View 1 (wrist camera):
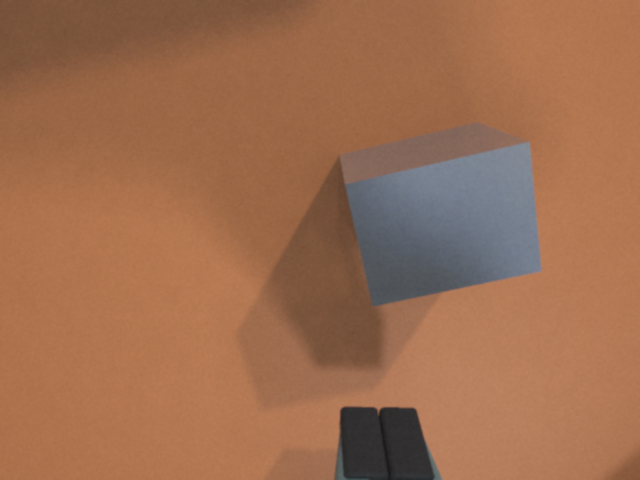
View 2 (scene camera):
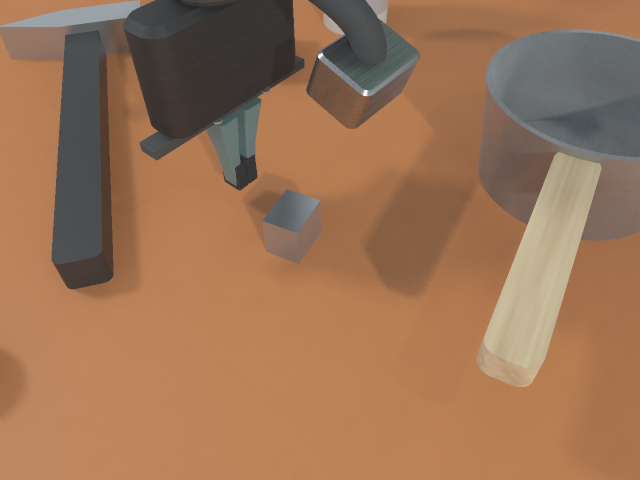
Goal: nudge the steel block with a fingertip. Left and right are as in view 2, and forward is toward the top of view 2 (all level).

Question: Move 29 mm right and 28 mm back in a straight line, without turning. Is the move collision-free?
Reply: No.
